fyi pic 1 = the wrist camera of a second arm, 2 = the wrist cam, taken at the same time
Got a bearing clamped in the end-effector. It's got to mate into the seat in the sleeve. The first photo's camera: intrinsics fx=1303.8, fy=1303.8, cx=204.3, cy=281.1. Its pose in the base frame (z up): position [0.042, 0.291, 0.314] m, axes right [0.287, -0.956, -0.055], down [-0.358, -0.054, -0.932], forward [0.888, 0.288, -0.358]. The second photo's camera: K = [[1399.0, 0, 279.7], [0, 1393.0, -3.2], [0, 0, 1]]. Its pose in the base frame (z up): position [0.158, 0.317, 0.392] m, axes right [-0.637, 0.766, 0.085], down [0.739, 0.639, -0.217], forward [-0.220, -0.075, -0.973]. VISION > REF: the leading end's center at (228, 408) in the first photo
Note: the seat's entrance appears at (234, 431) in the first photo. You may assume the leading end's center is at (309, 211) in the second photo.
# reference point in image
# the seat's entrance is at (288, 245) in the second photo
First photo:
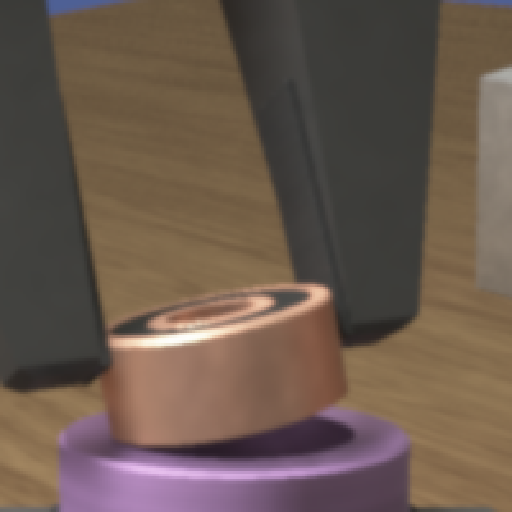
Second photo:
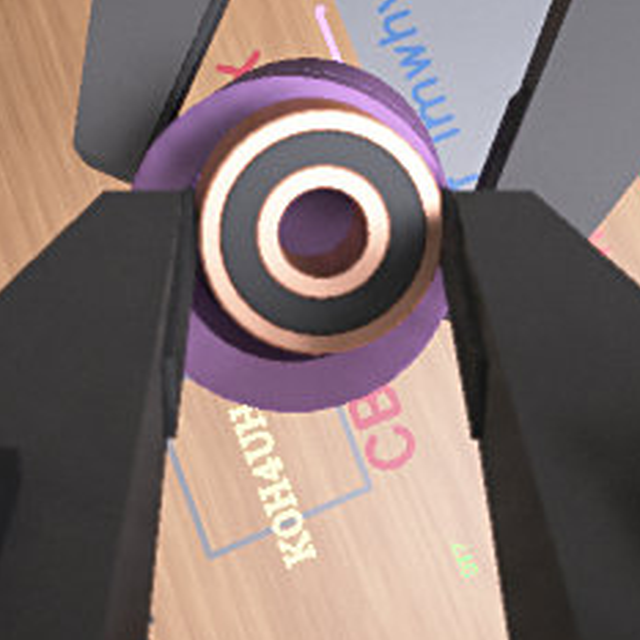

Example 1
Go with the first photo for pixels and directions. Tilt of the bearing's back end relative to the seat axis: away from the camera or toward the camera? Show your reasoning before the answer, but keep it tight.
If it were straight, the bearing would be seen about 79° from end-on
It's seen about 77° from end-on
Its back end leans 79 - 77 = 2° toward the camera, so its leading end points away from the camera
Final answer: toward
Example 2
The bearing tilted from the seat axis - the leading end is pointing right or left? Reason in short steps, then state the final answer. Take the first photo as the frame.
Leading end at (228, 408)
10 mm back along its center line: (208, 298)
If it were straight, that would be at (229, 296)
The difference has a component of 21.0 px left
At about 11.33 px/mm, that's 21.0 / 11.33 = 1.9 mm
Its back end leans asin(1.9 / 10) = 11° that way, so its leading end points right
Final answer: right
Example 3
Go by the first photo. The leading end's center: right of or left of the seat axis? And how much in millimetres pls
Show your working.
Leading end at (228, 408), seat at (234, 431)
Gap along the axis ≈ 3.0 mm
Pushed straight in, it lands at (228, 441)
Its miss has a component of 5.1 px left
Scale that way ≈ 11.0 px/mm
Offset = 5.1 / 11.0 = 0.5 mm
Final answer: 0.5 mm left
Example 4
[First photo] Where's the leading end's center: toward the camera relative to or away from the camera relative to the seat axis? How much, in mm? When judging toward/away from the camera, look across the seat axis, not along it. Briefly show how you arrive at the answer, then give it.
Leading end at (228, 408), seat at (234, 431)
Gap along the axis ≈ 3.0 mm
Pushed straight in, it lands at (228, 441)
Its miss has a component of 10.1 px toward the camera
Scale that way ≈ 2.34 px/mm
Offset = 10.1 / 2.34 = 4.3 mm
Final answer: 4.3 mm toward
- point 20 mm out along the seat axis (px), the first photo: (234, 215)
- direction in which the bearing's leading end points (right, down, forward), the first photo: [0.19, 0.97, 0.13]
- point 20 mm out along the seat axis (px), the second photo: (272, 292)
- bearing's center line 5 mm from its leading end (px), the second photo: (317, 223)
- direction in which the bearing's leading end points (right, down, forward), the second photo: [-0.11, -0.05, 0.99]
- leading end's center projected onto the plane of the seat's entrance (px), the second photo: (311, 206)
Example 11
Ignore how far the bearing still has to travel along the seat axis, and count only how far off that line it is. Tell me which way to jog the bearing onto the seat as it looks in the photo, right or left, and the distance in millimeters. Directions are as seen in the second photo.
Left, 2.2 millimeters
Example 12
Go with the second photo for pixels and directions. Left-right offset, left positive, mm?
-2.2 mm
